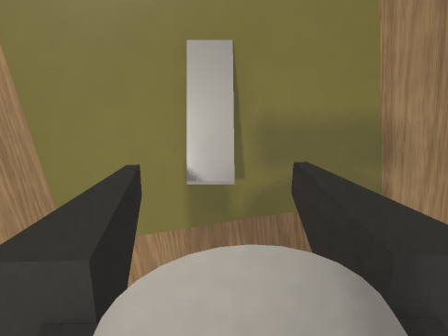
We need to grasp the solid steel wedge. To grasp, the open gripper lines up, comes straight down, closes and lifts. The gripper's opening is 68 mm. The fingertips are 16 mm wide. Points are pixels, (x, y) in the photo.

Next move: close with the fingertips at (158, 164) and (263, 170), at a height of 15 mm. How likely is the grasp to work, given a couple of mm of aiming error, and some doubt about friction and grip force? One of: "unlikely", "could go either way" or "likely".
likely
